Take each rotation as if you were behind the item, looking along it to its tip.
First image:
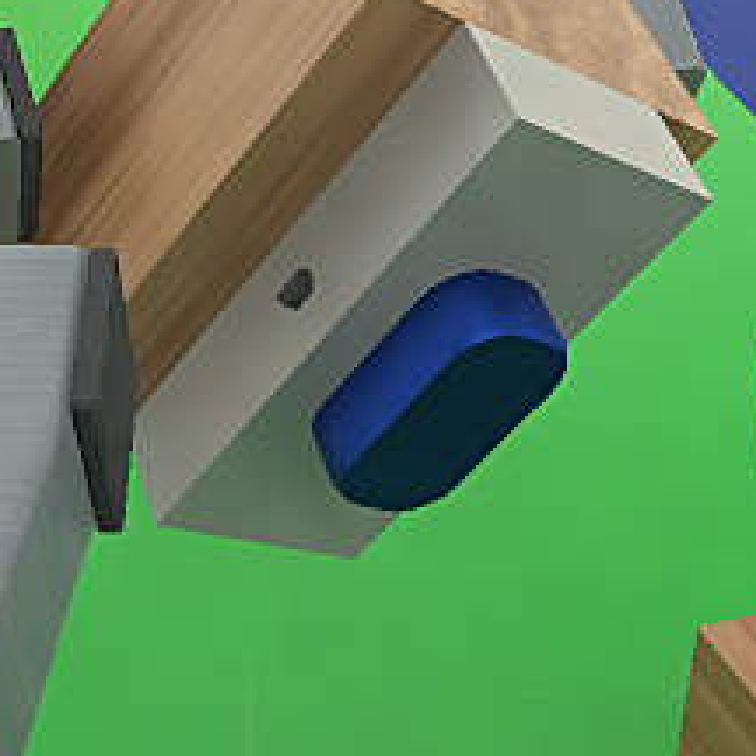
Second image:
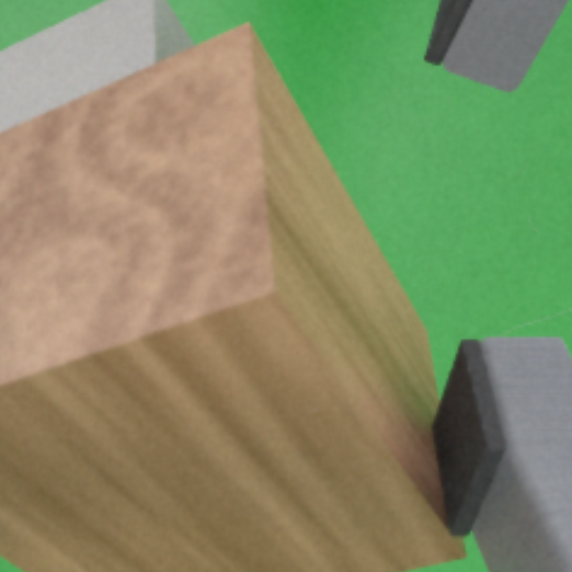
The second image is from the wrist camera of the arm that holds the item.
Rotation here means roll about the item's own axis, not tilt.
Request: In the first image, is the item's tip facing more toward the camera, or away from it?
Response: Toward

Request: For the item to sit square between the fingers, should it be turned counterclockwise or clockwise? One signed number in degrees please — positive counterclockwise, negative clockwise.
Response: -30

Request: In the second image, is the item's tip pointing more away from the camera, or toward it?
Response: Away
